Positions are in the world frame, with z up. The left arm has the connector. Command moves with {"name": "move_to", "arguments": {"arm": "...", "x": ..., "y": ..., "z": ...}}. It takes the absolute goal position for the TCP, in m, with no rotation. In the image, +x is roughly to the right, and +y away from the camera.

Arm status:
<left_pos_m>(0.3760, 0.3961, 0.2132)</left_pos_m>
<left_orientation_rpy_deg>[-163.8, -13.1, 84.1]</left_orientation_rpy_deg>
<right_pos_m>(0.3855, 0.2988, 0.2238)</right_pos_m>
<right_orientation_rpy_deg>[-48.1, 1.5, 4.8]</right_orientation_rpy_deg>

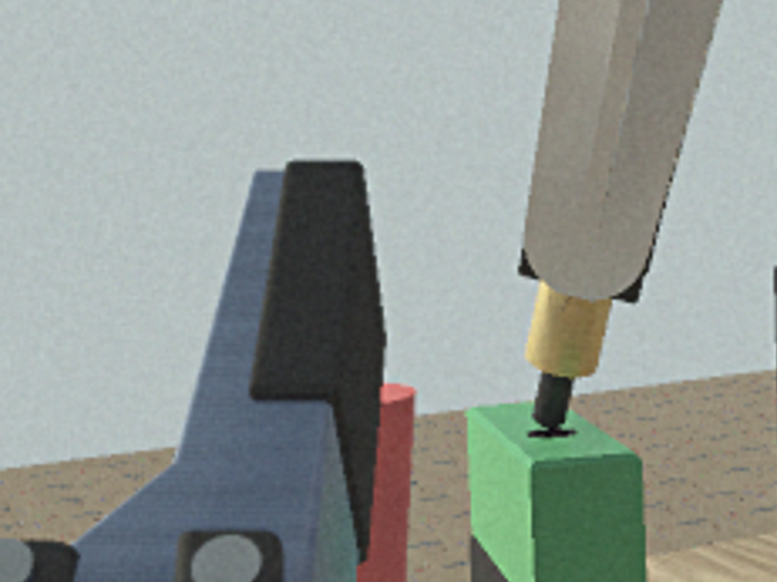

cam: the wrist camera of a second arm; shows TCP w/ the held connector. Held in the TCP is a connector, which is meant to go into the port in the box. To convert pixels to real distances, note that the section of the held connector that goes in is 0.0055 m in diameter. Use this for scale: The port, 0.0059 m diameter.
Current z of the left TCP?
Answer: 0.2132
